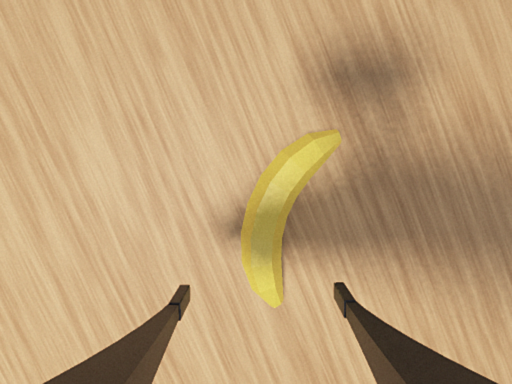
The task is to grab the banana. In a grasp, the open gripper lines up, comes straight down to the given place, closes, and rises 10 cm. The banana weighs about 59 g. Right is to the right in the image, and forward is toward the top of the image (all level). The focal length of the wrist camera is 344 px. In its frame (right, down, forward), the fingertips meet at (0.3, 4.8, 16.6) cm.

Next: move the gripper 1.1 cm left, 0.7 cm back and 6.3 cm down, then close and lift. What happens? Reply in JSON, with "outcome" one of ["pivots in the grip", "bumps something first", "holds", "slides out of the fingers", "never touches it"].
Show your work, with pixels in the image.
Open fingertips: (193, 265) and (296, 263)
Their height above the table: 2.9 cm
Way in: clear.
Between the pads: nothing. They close 0.4 cm short of it.
Answer: {"outcome": "never touches it"}

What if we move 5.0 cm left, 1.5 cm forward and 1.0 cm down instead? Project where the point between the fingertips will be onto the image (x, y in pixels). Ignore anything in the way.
(163, 255)

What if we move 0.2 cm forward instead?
(261, 287)
